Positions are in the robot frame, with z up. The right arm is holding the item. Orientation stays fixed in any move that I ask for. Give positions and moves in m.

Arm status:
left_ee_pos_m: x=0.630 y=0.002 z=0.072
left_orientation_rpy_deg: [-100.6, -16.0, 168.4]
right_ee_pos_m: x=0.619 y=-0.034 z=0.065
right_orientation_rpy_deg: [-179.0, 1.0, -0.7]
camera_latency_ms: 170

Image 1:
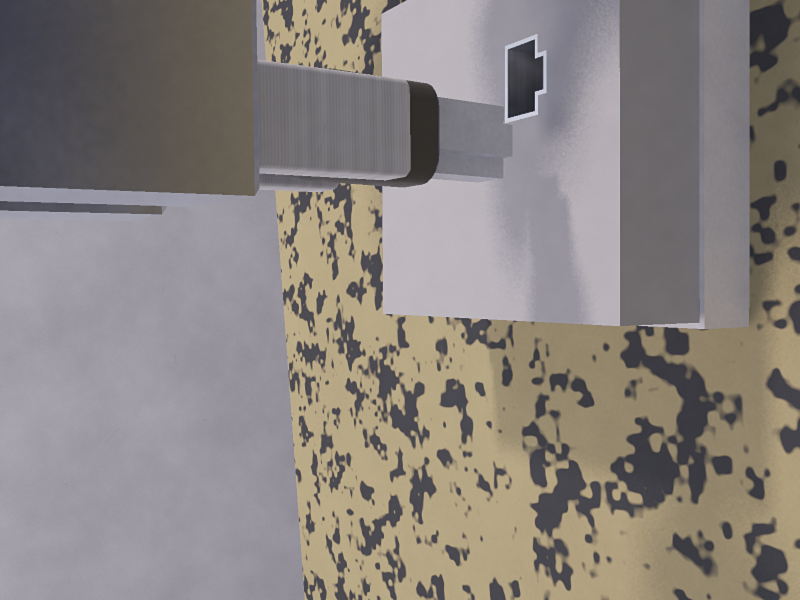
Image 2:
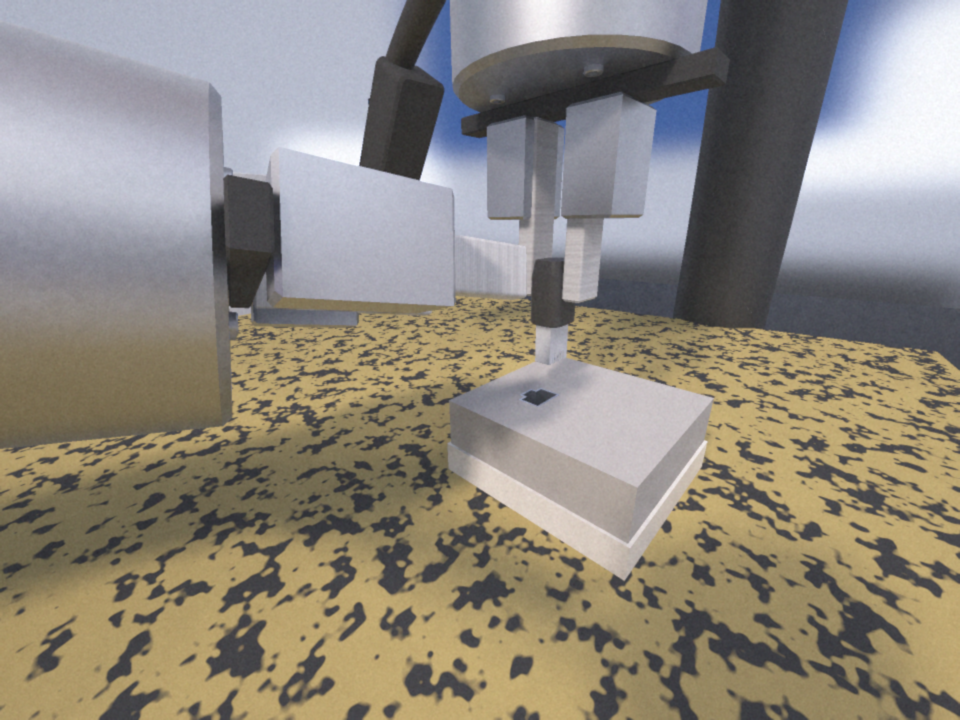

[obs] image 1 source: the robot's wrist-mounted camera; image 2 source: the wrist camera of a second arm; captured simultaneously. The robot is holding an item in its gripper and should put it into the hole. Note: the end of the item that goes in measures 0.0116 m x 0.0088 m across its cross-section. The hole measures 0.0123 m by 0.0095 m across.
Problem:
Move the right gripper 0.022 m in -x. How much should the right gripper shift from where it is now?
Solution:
x=-0.022 y=0.000 z=0.000
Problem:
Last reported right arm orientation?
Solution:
[-179.0, 1.0, -0.7]
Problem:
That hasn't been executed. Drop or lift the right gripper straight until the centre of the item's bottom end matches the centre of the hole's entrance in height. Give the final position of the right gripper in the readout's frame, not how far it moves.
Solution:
x=0.619 y=-0.034 z=0.055
